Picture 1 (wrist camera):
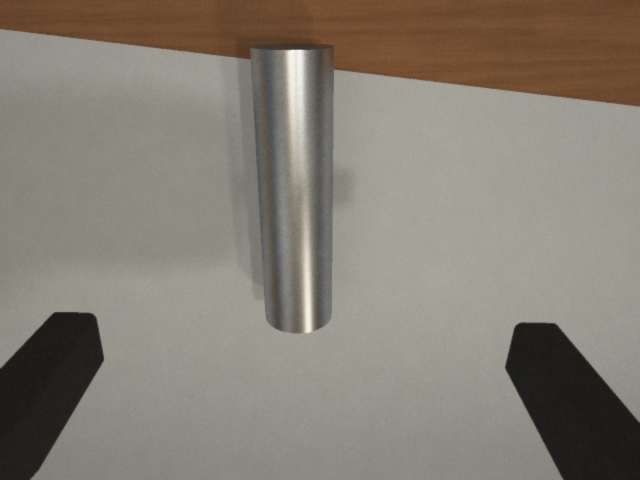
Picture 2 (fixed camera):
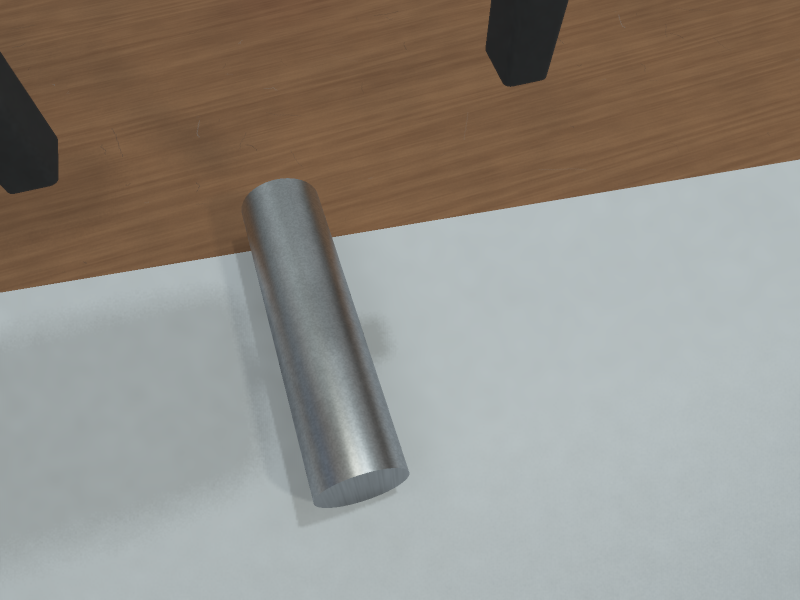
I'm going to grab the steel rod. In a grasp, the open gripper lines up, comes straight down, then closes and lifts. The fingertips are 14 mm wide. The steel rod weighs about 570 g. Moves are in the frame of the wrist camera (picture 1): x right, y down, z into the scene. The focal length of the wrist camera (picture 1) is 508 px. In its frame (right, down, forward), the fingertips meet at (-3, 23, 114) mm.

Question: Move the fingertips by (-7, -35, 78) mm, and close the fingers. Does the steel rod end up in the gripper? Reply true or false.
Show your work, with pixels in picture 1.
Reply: Open fingertips: (170, 204) and (414, 211)
Their height above the table: 24 mm
Way in: clear.
The fingers overlap it by 5 mm from their tips.
They meet a corner or a slope.
That's too steep for friction to hold.
Answer: false

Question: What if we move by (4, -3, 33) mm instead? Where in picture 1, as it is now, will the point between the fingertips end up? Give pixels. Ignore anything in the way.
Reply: (324, 309)

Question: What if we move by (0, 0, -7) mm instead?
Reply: (305, 350)

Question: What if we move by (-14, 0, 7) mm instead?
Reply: (249, 337)

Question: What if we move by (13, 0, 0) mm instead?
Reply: (366, 343)

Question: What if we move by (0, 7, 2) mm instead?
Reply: (306, 373)

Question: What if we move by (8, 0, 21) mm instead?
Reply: (337, 325)

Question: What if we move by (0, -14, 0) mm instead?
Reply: (306, 281)
